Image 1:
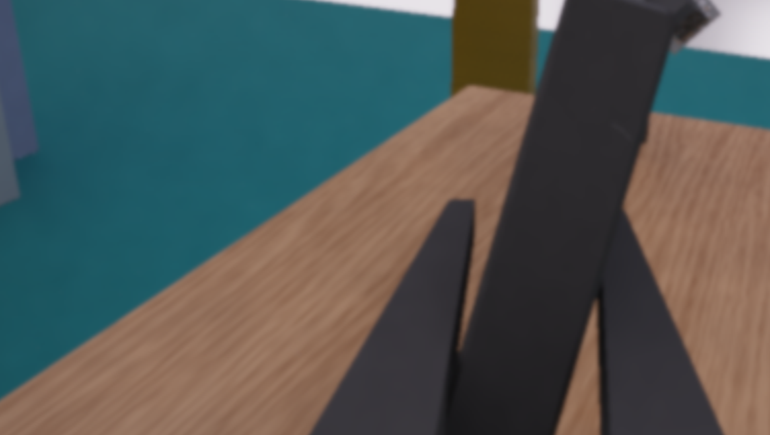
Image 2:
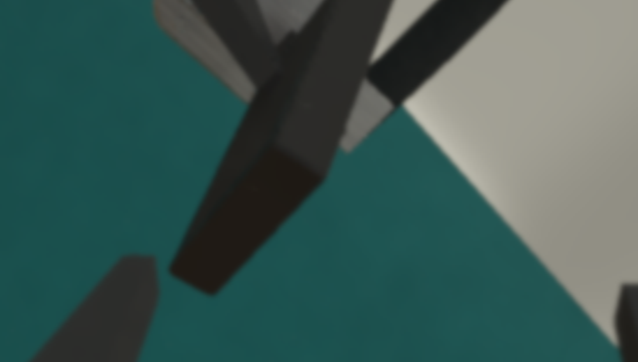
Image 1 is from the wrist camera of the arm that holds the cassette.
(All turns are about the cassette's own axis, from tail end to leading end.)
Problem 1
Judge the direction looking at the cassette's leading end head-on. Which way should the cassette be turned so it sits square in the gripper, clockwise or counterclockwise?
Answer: clockwise

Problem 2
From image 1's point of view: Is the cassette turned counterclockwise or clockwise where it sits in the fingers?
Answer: clockwise
